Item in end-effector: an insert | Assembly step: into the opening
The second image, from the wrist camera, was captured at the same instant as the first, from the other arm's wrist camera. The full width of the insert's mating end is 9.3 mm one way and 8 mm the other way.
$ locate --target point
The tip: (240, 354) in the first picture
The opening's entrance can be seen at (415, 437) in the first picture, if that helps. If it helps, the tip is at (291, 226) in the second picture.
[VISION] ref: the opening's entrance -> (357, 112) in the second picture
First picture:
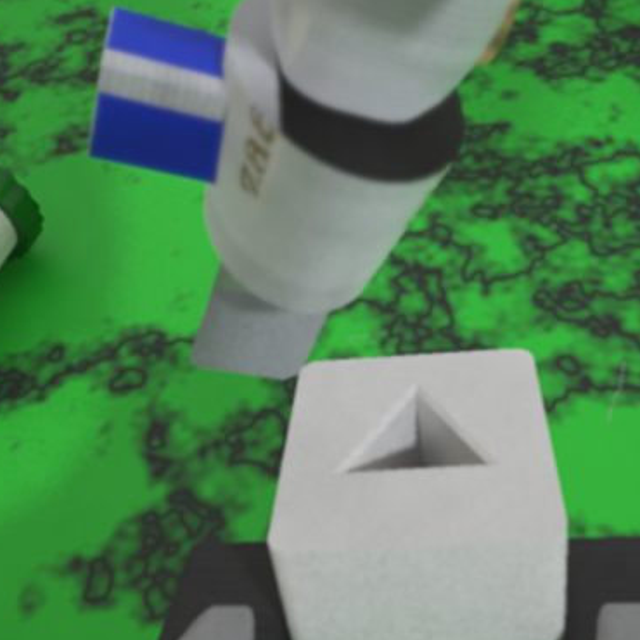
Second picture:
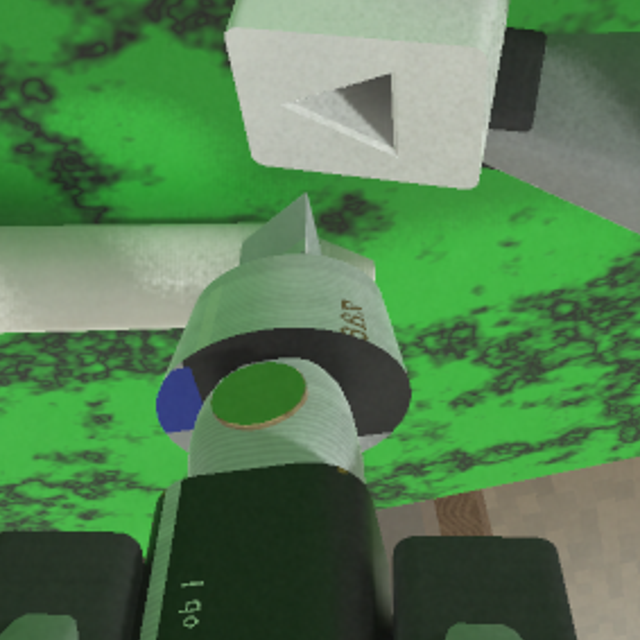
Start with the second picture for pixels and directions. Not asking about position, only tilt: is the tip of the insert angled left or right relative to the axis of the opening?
left

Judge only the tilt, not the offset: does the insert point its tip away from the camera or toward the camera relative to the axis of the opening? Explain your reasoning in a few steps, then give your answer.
If it were straight, the insert would be seen about 60° from end-on
It's seen about 31° from end-on
Its back end leans 60 - 31 = 29° toward the camera, so its tip points away from the camera
Answer: away

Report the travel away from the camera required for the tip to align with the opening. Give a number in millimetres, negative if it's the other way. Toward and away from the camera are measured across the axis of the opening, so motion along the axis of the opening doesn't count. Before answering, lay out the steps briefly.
The second picture: tip at (291, 226), opening at (357, 112)
The first picture: tip at (240, 354), opening at (415, 437)
Let g be the gap along the axis, d the offset away from the second picture's camera, and s the offset to the right in the second picture
s ≈ -3.5 mm
In the second picture it looks 13.1 mm out along the axis: 0.8 g + 0.6 d + 0.01 s = 13.1
In the first picture it looks -14.3 mm across the axis (right is positive): -0.96 d - 0.28 s = -14.3
Solving: g = 4.5 mm, d = 15.9 mm
Answer: -15.9

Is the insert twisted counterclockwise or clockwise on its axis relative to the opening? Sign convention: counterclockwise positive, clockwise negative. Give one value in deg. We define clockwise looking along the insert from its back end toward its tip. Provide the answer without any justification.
10
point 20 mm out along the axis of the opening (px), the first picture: (393, 213)
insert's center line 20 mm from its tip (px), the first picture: (309, 177)
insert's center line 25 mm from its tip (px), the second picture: (282, 374)
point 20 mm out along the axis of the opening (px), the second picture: (312, 294)
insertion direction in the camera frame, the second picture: [0.26, -0.85, 0.45]
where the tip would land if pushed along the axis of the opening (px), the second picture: (301, 191)
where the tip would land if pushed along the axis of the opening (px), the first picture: (250, 396)

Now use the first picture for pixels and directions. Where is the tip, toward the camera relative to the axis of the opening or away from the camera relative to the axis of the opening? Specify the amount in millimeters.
9.5 mm away

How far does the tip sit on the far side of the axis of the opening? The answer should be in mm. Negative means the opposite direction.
9.5
